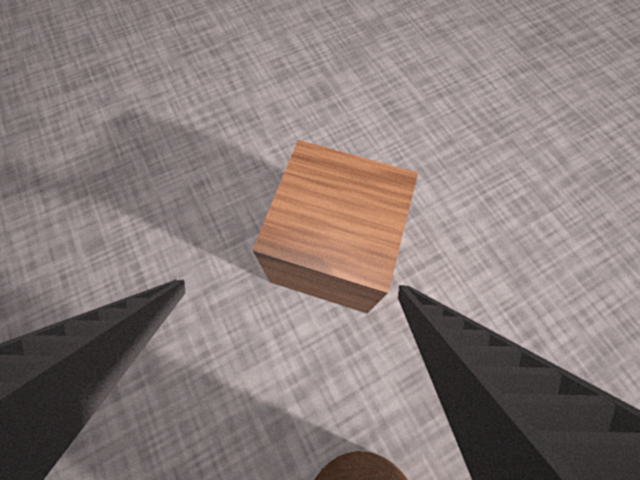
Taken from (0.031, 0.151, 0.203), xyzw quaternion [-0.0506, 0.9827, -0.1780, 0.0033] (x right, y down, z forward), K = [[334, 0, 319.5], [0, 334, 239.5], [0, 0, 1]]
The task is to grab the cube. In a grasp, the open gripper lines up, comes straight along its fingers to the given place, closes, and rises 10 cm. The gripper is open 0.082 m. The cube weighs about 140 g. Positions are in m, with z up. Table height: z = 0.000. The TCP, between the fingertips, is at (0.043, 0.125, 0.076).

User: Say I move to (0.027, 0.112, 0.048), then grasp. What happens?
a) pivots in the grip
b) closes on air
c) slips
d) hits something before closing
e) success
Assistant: c

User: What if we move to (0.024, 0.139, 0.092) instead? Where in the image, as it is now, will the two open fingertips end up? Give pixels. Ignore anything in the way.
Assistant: (212, 326) and (466, 332)

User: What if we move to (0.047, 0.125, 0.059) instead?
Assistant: (190, 296) and (380, 300)

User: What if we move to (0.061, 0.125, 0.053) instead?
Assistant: (163, 293) and (345, 298)

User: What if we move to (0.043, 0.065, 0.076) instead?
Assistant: (217, 155) and (400, 160)
